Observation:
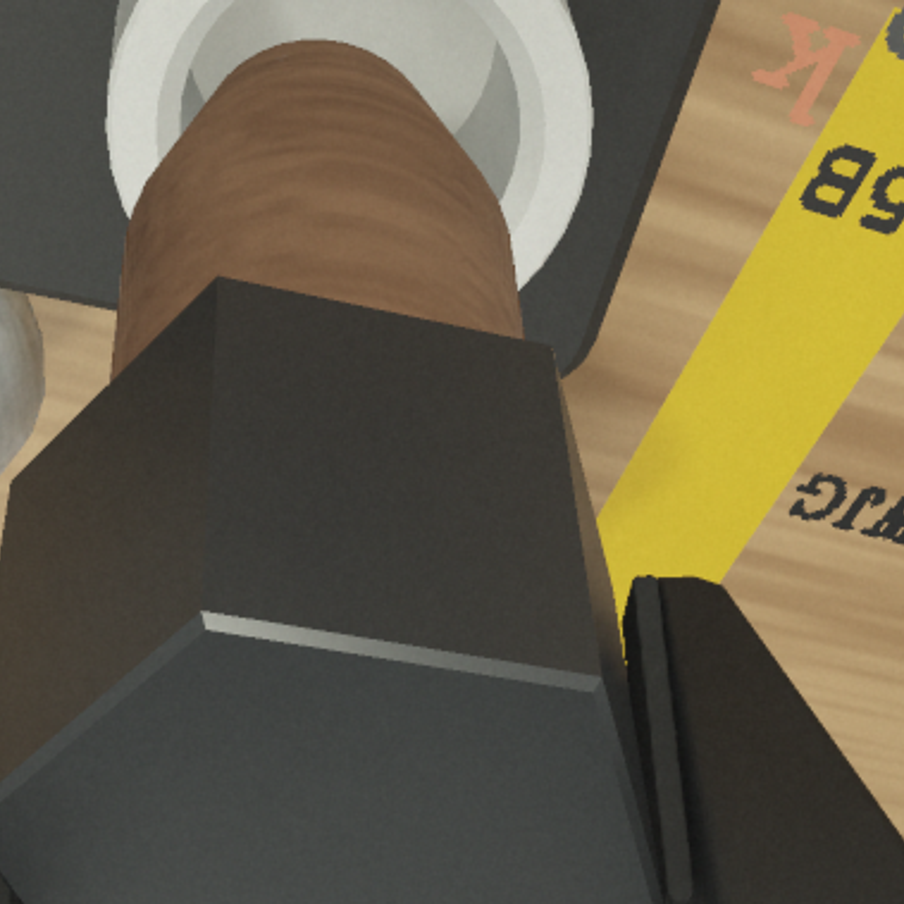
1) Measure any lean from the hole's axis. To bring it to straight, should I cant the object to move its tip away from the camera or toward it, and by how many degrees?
Tip away from the camera, 4°

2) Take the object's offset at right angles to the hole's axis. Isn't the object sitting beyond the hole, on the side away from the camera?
No

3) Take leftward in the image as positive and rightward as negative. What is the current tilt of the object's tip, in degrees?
-2°

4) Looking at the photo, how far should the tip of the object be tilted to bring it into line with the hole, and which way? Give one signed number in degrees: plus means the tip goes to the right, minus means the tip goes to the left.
-2°

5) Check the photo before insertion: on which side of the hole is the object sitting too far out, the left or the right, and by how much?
The left, 2.5 mm

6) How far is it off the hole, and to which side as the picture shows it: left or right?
2.5 mm to the left

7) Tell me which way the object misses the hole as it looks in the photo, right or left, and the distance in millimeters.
Left, 2.5 millimeters
